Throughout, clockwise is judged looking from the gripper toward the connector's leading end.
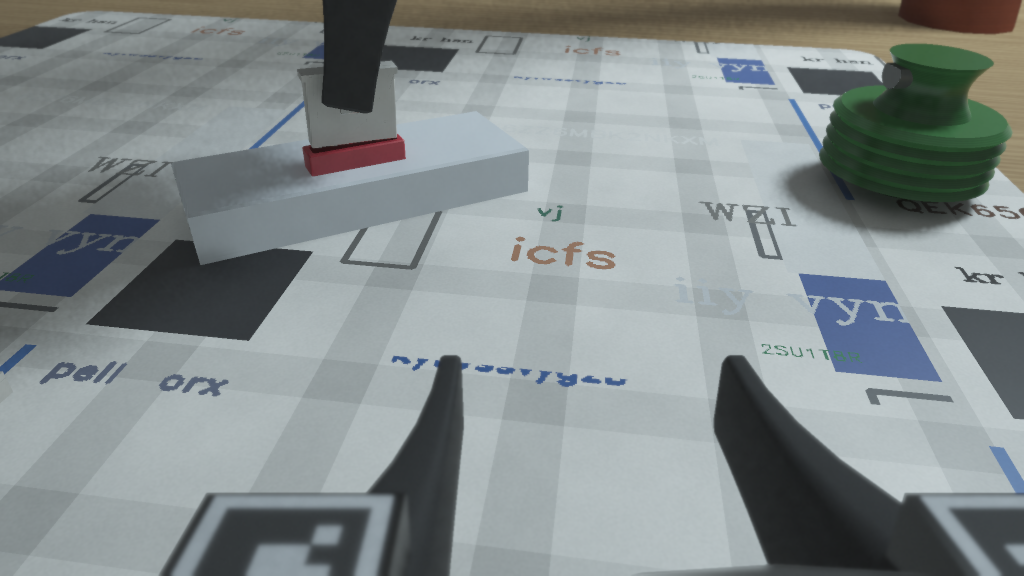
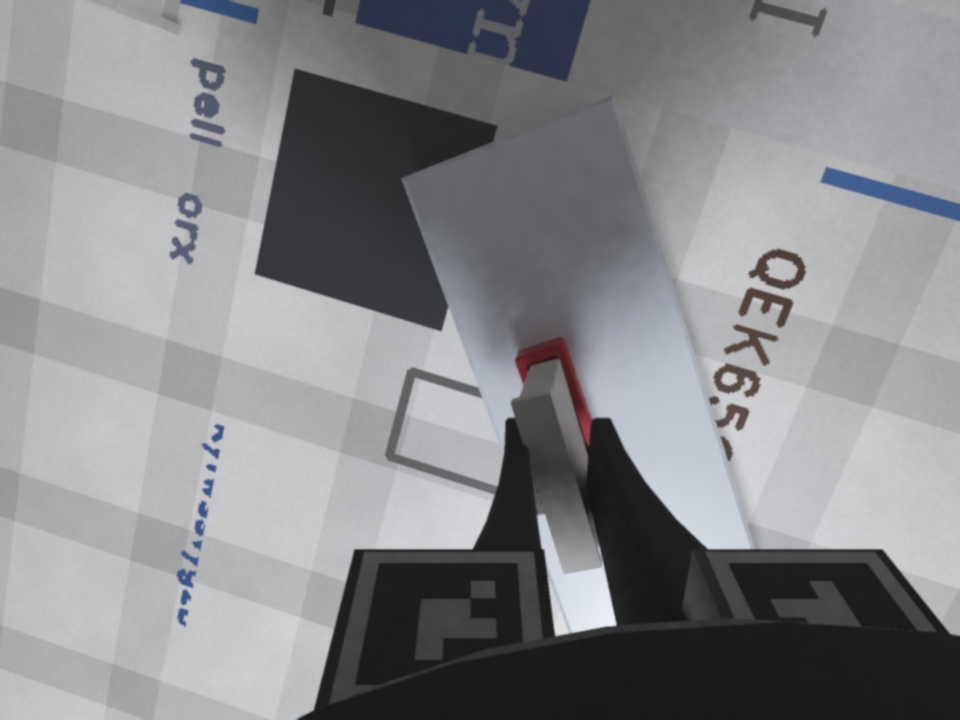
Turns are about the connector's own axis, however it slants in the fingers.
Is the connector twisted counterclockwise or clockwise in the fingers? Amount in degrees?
17° counterclockwise

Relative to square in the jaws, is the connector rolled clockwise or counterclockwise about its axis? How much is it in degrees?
17° counterclockwise
